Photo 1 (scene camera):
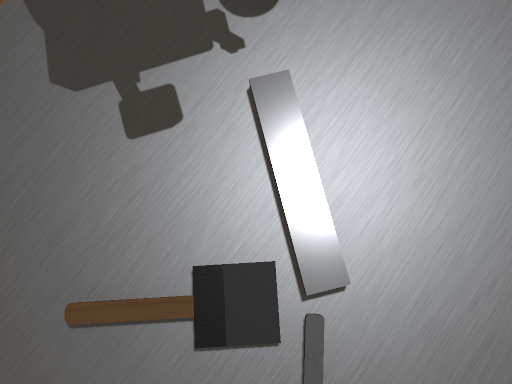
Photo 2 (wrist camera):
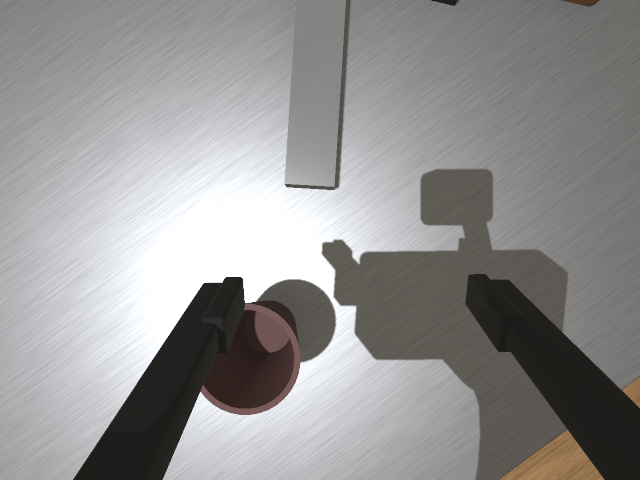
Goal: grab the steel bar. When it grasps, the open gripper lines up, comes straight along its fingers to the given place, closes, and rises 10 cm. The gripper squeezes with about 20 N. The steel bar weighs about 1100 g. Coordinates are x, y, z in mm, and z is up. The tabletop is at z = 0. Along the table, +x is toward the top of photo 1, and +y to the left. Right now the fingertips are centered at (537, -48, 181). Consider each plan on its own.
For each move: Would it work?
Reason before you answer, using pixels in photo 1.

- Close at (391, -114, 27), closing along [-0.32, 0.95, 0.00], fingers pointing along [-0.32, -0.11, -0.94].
Open fingertips: (252, 181) and (341, 152)
Their height above the table: 27 mm
Way in: clear.
Between the pads: nothing. They close 8 mm short of it.
Answer: No

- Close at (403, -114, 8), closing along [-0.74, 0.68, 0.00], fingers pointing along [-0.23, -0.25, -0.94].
Open fingertips: (265, 191) and (324, 128)
Their height above the table: 8 mm
Way in: clear.
The fingers overlap it by 12 mm from their tips.
They meet a corner or a slope.
That's too steep for friction to hold.
Answer: No

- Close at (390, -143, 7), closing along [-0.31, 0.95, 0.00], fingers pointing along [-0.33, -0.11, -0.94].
Open fingertips: (286, 186) and (370, 159)
Their height above the table: 7 mm
Way in: a finger hits the steel bar at (282, 174).
Answer: No
